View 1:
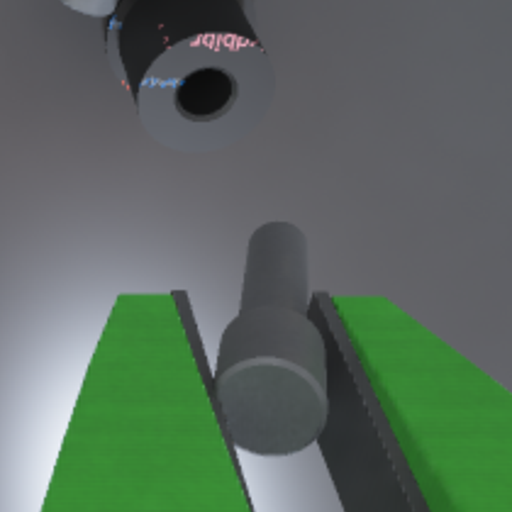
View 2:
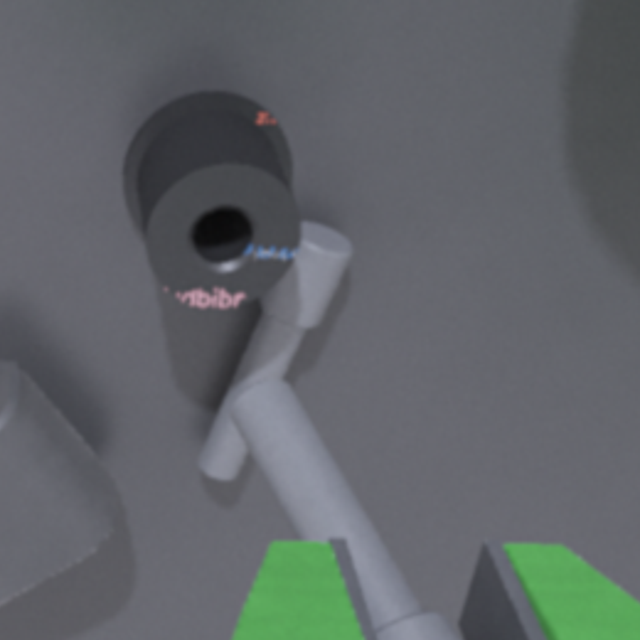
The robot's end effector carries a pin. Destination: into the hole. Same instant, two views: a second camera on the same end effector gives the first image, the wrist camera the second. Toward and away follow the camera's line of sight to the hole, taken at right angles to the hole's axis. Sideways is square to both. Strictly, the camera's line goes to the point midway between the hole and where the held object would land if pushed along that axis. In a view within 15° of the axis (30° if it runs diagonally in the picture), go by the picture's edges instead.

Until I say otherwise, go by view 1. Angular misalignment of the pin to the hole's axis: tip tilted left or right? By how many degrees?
Right, 8 degrees
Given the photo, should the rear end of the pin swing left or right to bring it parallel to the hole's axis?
Right
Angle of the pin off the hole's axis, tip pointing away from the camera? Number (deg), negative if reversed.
23
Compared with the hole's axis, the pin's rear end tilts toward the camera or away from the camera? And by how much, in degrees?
Toward, 23 degrees
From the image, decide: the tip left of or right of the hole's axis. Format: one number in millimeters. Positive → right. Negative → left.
0.8
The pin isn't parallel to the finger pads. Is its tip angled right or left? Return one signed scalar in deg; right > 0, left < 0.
19
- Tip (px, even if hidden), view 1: [278, 246]
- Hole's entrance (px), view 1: [205, 94]
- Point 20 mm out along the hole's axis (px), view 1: [236, 165]
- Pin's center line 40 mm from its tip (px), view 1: [269, 388]
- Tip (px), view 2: [258, 399]
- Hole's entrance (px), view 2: [223, 238]
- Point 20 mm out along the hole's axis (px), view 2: [242, 311]
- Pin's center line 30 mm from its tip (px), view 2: [389, 627]
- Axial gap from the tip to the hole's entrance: 39.1 mm
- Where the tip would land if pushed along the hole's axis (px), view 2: [217, 241]
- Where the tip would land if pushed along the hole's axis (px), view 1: [211, 92]
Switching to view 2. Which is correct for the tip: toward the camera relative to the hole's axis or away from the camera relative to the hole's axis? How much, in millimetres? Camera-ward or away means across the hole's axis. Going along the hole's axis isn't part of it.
Away, 0.1 mm
